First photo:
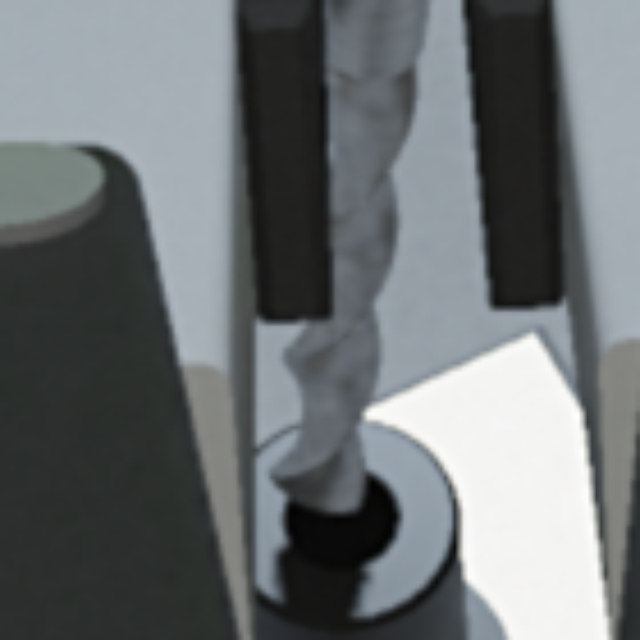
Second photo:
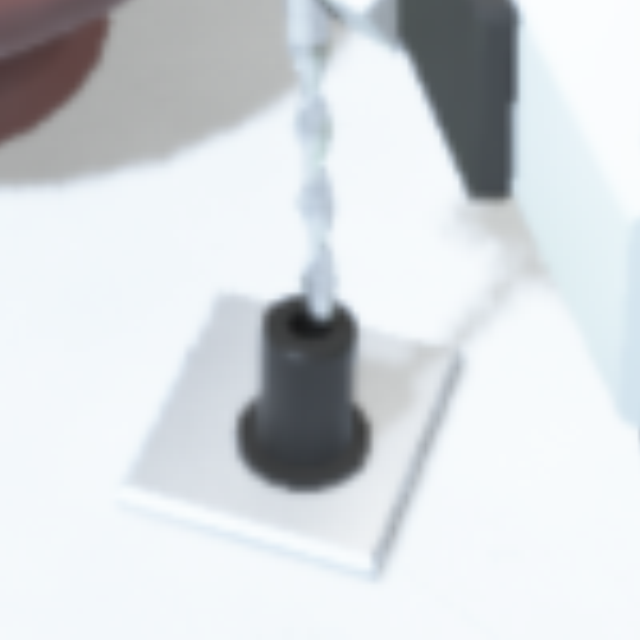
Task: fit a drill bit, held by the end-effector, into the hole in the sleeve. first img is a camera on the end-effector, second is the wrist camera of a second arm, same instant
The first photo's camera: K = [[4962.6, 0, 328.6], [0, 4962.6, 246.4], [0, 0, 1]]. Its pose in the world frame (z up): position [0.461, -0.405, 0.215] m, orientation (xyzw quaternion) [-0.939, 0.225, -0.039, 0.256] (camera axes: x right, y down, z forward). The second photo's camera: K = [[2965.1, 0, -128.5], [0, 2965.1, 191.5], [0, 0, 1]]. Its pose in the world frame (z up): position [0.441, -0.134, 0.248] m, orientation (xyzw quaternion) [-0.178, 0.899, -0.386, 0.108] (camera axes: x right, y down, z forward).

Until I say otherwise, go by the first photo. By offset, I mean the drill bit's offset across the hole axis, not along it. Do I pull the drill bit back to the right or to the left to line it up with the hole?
right

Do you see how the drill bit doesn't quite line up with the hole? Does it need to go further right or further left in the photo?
It needs to go further right.

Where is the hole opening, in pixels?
x=341, y=518

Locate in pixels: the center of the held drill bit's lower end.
x=315, y=487

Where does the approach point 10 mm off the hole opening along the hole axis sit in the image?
x=330, y=392

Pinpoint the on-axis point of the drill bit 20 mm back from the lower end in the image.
x=348, y=214

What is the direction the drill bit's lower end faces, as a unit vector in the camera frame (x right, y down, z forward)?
[-0.06, 0.50, 0.86]

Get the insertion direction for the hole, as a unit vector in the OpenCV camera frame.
[0.04, 0.50, 0.87]

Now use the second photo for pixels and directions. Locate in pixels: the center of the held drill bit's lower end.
x=319, y=306

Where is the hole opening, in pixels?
x=310, y=323

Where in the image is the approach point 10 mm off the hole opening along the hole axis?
x=315, y=246

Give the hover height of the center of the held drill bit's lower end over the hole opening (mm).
2.8 mm

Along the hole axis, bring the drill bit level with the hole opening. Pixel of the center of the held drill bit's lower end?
x=318, y=327

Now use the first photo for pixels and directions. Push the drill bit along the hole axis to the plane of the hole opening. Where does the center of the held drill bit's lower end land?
x=318, y=521
